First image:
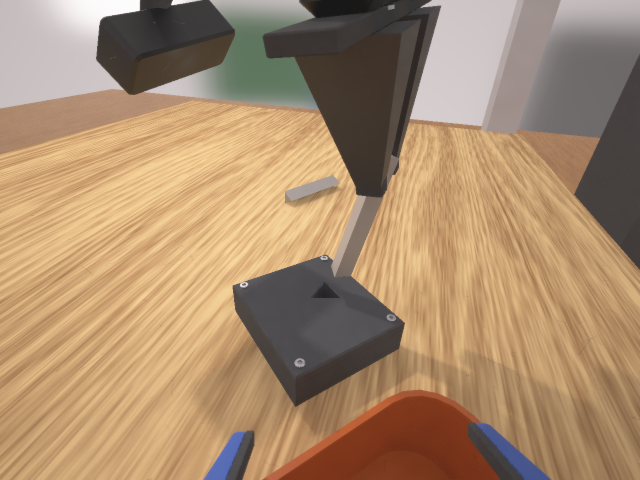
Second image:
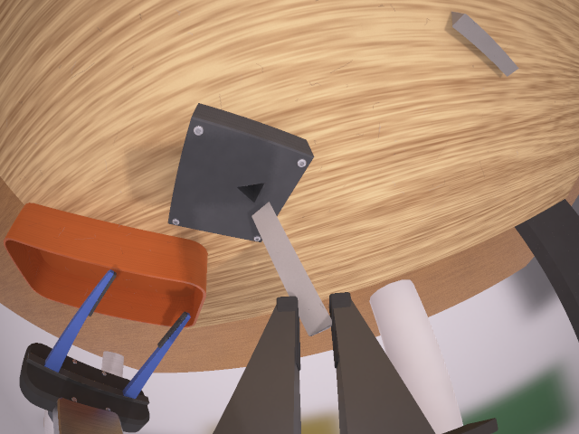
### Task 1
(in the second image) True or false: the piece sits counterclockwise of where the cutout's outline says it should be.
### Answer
True.
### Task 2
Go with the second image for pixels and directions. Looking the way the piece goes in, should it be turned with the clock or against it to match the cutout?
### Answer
With it
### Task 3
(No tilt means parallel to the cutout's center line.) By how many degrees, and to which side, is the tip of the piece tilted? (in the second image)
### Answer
16° to the left
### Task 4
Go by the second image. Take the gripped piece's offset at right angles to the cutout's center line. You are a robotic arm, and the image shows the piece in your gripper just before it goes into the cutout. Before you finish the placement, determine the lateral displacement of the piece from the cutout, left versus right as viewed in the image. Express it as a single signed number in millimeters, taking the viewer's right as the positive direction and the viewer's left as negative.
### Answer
+5.8 mm
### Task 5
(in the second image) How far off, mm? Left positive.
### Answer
-5.8 mm
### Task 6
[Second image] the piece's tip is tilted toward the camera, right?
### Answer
yes
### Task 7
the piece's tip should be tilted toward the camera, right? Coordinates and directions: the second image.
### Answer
no
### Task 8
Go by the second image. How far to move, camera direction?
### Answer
4.6 mm toward the camera.
